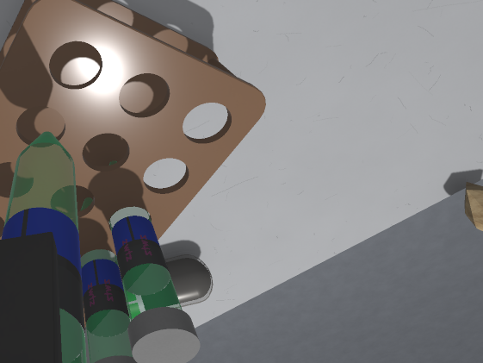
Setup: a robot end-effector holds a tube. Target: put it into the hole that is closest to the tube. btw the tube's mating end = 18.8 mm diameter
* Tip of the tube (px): [47, 136]
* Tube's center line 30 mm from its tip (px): [43, 198]
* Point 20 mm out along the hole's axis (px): [40, 162]
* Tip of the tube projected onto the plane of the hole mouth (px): [46, 119]
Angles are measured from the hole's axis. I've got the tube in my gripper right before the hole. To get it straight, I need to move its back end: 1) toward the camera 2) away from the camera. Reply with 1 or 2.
2
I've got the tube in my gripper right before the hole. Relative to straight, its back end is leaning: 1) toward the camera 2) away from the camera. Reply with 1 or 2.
1
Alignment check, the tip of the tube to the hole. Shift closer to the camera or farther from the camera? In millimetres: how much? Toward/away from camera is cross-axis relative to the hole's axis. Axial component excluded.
Farther, 3.8 mm
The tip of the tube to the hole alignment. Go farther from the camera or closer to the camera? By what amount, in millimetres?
Farther, 3.8 mm
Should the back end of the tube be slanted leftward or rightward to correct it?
It should be slanted rightward.
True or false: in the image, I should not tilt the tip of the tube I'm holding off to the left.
False
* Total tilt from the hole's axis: 5°
